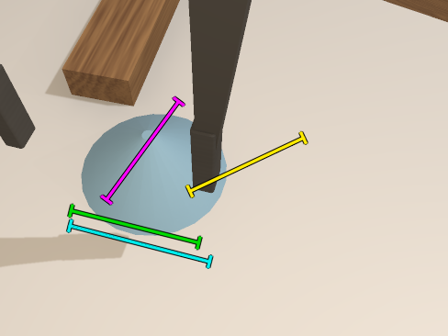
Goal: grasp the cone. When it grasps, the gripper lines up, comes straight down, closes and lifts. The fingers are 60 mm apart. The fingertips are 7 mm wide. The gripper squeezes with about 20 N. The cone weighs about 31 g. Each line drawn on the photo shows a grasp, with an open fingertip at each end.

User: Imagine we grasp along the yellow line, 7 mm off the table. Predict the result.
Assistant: A finger hits the cone on the way in.
